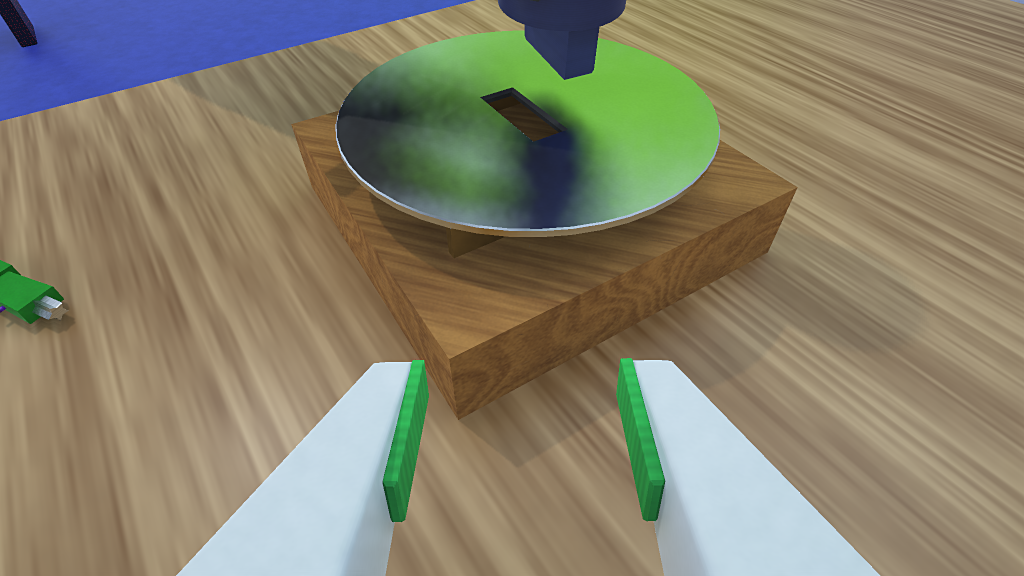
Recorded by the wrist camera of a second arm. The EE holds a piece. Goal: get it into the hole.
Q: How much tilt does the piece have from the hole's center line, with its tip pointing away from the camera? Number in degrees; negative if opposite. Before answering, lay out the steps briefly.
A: If it were straight, the piece would be seen about 66° from end-on
It's seen about 62° from end-on
Its upper end leans 66 - 62 = 4° nearer to the camera, so its tip points further from the camera
Answer: 4
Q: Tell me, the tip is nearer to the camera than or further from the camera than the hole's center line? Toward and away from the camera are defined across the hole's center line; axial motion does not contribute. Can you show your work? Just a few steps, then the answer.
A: Tip at (557, 55), hole at (522, 112)
Gap along the axis ≈ 10.2 mm
Pushed straight in, it lands at (555, 85)
Its miss has a component of 27.4 px further from the camera
Scale that way ≈ 1.53 px/mm
Offset = 27.4 / 1.53 = 17.9 mm
Answer: Further
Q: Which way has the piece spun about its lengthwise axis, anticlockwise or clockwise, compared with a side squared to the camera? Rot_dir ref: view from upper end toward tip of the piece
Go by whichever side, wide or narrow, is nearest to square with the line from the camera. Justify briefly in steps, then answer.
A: Across its tip, its midline runs from (544, 58) to (570, 52)
Square to the camera, that would run from (542, 54) to (572, 56)
So it's rolled about 29° anticlockwise
Answer: Anticlockwise
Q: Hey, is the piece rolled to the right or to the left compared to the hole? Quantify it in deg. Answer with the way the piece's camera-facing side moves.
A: Left, 8 degrees
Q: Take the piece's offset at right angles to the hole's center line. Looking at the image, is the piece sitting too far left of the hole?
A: No
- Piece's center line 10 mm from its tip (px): (559, 24)
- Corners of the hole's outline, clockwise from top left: (484, 97), (511, 89), (563, 128), (534, 139)
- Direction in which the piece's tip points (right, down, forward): [0.00, 0.63, 0.78]
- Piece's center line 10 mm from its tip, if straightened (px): (559, 23)
